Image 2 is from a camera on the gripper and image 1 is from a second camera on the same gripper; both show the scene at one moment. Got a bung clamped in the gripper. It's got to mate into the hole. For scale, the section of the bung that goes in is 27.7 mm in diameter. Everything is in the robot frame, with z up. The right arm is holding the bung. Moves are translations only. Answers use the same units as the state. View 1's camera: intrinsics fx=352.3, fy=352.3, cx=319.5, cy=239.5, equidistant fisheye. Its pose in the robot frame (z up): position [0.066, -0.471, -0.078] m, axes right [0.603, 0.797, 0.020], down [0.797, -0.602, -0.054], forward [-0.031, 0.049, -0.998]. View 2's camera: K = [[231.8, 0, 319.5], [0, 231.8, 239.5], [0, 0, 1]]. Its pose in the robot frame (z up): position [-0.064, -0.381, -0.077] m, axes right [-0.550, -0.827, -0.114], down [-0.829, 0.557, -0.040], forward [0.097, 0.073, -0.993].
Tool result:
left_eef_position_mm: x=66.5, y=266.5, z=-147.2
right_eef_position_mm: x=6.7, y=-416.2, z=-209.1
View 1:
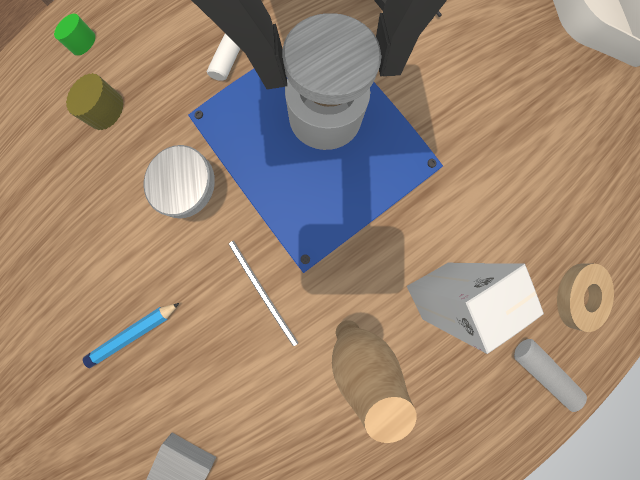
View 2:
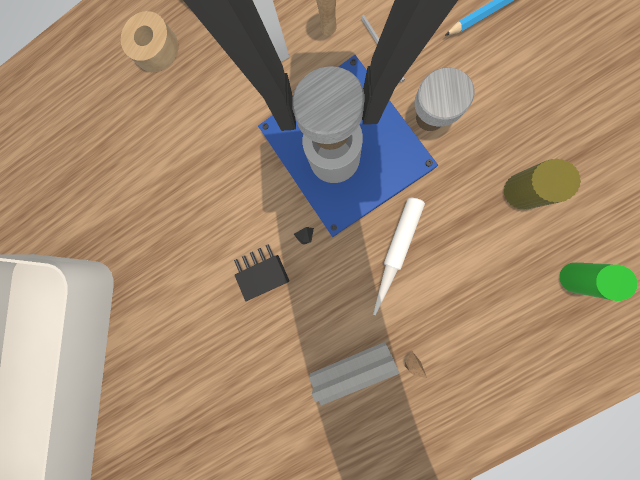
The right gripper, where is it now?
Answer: x=6.7, y=-416.2, z=-209.1
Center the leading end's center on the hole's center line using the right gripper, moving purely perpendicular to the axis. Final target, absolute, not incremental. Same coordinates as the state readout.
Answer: x=5.9, y=-415.7, z=-209.1
